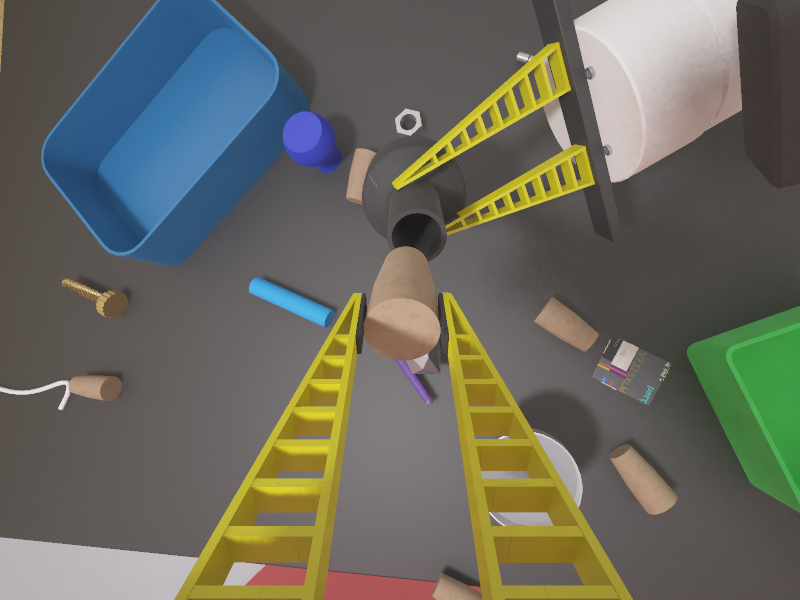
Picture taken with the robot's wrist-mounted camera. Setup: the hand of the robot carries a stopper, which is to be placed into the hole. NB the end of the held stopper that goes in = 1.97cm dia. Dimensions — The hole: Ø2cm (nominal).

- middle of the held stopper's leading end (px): (406, 266)
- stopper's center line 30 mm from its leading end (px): (402, 315)
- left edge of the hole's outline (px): (391, 238)

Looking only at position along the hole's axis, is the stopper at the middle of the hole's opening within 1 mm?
no
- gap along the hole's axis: 24.2 mm
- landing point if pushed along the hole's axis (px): (405, 237)
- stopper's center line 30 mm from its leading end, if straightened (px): (407, 315)

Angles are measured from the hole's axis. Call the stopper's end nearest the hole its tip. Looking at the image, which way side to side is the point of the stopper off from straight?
Right

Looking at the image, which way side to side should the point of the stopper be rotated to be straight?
Left
